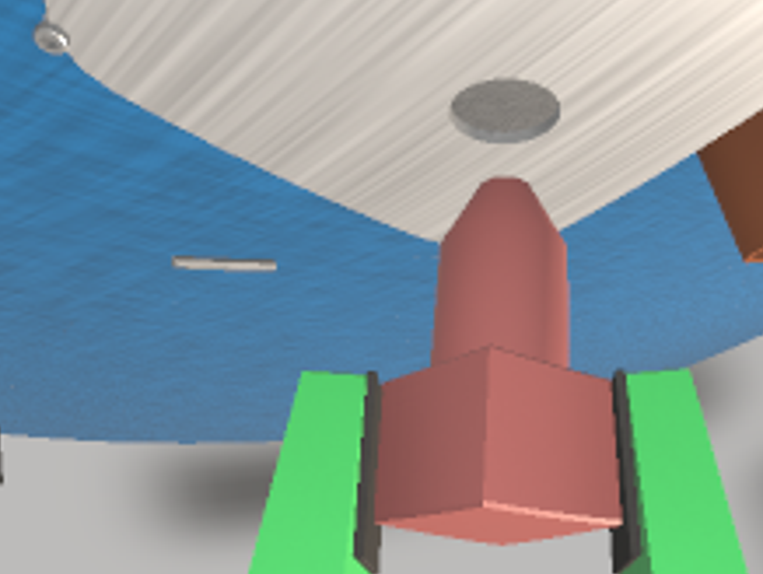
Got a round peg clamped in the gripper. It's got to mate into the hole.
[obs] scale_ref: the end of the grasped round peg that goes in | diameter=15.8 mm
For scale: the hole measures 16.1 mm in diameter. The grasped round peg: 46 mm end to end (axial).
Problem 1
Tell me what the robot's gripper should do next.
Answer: Swing the round peg's tail end 2° to the right, pivoting on its leading end. Shift the round peg 2 mm away from the viewer. Then slide it straight in.
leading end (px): (505, 189)
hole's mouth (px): (505, 113)
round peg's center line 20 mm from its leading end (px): (501, 324)
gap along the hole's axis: 15 mm
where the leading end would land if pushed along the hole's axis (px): (503, 103)
